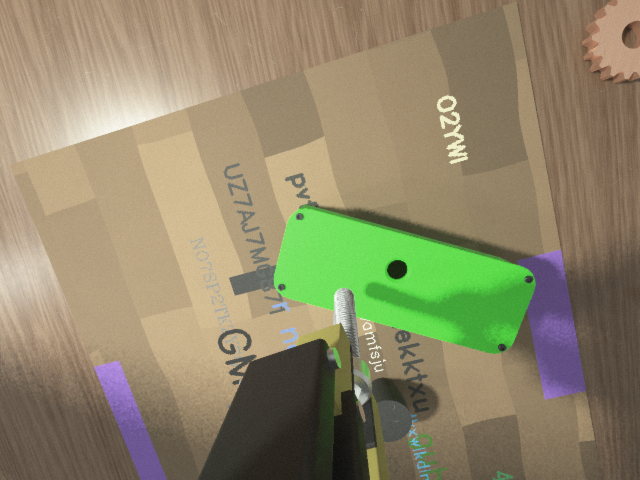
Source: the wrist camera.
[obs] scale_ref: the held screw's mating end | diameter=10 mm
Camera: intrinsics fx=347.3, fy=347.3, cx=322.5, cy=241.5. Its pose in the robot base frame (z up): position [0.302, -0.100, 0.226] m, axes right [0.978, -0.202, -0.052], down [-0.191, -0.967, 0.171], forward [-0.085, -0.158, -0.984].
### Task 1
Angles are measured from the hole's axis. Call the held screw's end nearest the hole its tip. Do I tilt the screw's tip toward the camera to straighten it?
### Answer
No.
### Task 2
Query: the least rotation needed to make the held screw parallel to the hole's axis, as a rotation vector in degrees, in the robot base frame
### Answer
[-7, 1, 0]
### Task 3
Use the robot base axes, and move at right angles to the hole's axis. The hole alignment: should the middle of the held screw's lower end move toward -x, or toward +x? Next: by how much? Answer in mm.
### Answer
+x, 30.2 mm
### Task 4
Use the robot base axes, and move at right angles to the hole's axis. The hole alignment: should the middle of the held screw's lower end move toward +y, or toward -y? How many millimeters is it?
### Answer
+y, 2.2 mm
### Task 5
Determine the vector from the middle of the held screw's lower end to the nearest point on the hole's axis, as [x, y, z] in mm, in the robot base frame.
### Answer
[30.2, 2.2, 0.0]
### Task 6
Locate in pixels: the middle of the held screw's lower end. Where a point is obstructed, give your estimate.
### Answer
(344, 296)
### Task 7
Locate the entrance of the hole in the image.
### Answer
(398, 270)
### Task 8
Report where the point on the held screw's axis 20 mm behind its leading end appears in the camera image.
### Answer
(344, 316)
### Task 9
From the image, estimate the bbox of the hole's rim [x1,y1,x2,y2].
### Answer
[387, 260, 408, 280]
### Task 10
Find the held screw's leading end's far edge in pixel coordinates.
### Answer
(347, 304)
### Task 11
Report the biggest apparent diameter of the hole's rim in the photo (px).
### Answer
21 px
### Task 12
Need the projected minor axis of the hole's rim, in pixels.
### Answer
20 px
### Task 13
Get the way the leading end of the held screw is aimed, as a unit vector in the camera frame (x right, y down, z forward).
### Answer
[0.04, -0.30, 0.95]
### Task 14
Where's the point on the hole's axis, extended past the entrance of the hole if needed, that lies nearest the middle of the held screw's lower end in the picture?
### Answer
(404, 280)
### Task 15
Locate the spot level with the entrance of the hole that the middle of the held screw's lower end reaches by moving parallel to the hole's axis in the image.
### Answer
(343, 284)
